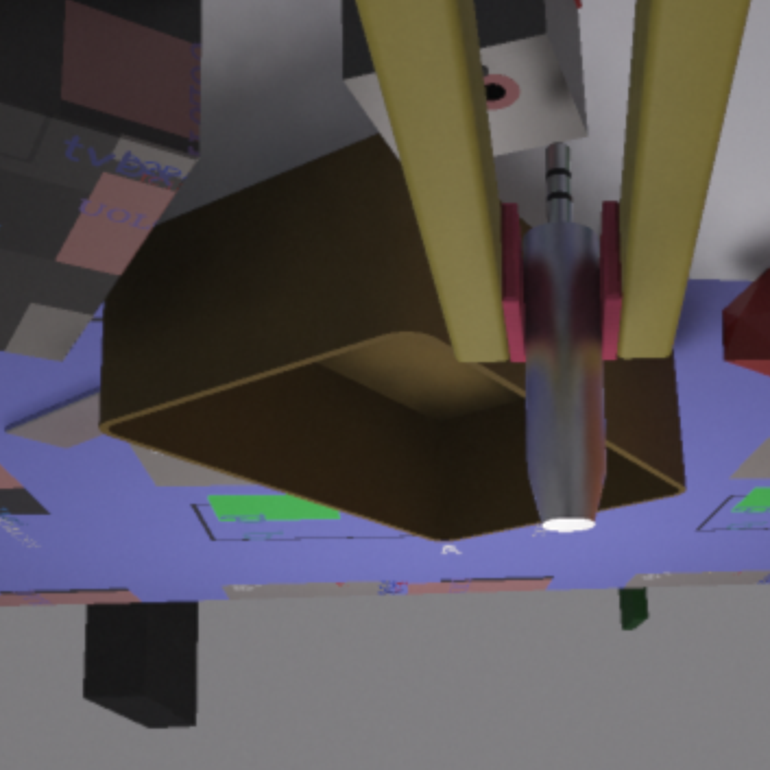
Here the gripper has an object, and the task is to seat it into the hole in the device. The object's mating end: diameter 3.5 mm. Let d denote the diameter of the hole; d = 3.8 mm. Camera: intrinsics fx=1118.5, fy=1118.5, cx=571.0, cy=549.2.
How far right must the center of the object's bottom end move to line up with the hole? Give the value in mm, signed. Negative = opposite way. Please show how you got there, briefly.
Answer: Tip at (557, 147), hole at (491, 92)
Gap along the axis ≈ 3.9 mm
Pushed straight in, it lands at (556, 122)
Its miss has a component of 62.1 px right
Scale that way ≈ 7.4 px/mm
Offset = 62.1 / 7.4 = 8.4 mm
So: -8.4

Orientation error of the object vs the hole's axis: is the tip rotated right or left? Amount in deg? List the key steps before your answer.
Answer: Tip at (557, 147)
50 mm back along its center line: (567, 498)
If it were straight, that would be at (581, 494)
The difference has a component of 14.1 px left
At about 7.83 px/mm, that's 14.1 / 7.83 = 1.8 mm
Its rear end leans asin(1.8 / 50) = 2° that way, so its tip points right
So: 2° right

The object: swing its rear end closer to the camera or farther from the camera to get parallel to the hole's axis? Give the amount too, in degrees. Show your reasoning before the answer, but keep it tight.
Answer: Tip at (557, 147)
50 mm back along its center line: (567, 498)
If it were straight, that would be at (581, 494)
The difference has a component of 3.3 px farther from the camera
At about 2.23 px/mm, that's 3.3 / 2.23 = 1.5 mm
Its rear end leans asin(1.5 / 50) = 2° that way, so its tip points closer to the camera
So: 2° closer

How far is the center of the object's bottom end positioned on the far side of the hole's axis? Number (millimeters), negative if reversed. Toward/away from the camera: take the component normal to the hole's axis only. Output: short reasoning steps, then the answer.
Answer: Tip at (557, 147), hole at (491, 92)
Gap along the axis ≈ 3.9 mm
Pushed straight in, it lands at (556, 122)
Its miss has a component of 33.7 px farther from the camera
Scale that way ≈ 4.61 px/mm
Offset = 33.7 / 4.61 = 7.3 mm
So: +7.3

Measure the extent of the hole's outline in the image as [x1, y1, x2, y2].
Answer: [477, 82, 506, 101]

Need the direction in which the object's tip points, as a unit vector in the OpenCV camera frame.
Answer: [-0.03, -0.98, 0.21]

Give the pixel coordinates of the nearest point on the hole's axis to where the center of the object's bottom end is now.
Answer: (493, 117)

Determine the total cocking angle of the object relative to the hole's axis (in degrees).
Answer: 3
